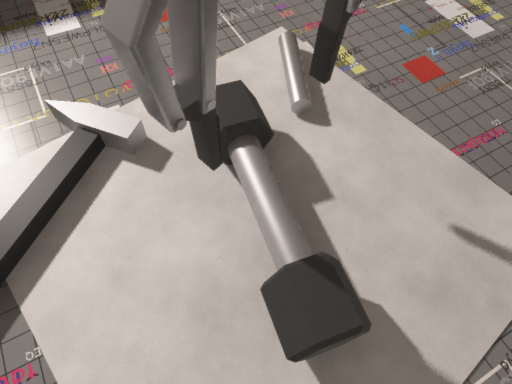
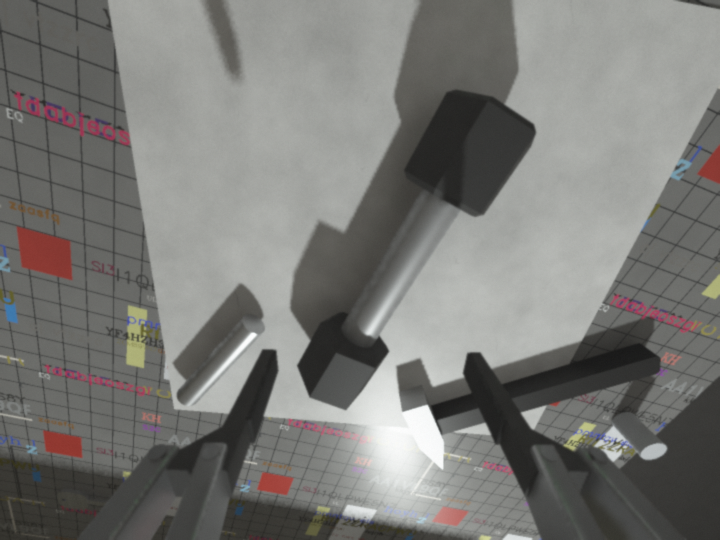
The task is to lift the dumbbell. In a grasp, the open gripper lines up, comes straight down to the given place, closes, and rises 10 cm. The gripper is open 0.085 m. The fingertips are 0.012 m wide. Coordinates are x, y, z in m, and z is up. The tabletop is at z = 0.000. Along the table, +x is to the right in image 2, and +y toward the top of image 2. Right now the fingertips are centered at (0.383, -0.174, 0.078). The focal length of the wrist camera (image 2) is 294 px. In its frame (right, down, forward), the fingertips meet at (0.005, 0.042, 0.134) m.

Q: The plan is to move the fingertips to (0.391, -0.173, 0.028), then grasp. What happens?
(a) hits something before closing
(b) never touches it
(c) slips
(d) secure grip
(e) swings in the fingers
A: c
